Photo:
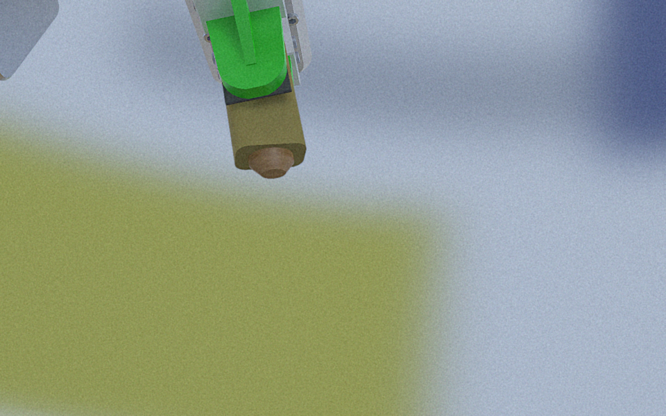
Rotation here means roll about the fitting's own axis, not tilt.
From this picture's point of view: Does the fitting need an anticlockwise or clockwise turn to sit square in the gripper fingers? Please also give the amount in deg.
15 degrees anticlockwise
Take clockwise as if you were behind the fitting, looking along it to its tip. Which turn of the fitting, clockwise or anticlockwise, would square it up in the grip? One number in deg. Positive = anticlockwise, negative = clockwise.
-15
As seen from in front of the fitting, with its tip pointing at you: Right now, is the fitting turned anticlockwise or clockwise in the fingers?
Clockwise
